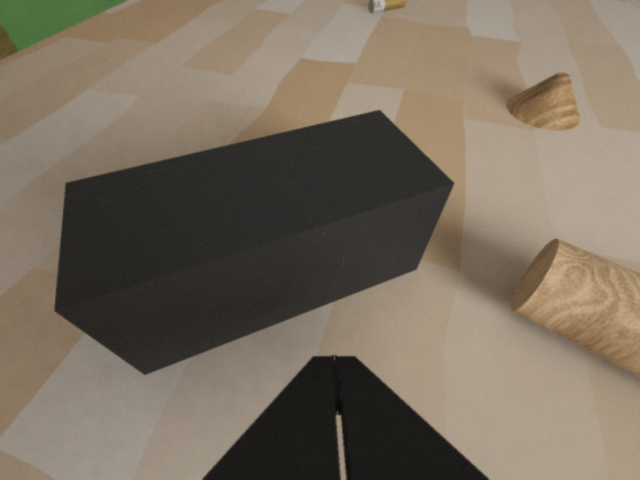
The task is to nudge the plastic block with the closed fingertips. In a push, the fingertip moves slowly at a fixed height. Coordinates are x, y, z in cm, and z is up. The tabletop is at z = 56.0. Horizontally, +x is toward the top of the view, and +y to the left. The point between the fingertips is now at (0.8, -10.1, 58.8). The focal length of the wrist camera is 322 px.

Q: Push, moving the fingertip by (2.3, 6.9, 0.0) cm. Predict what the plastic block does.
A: It slides, and turns clockwise by about 10° (seen from above).

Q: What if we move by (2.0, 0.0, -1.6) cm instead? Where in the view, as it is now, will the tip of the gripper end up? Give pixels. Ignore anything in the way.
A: (331, 324)

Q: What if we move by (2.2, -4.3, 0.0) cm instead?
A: (444, 304)
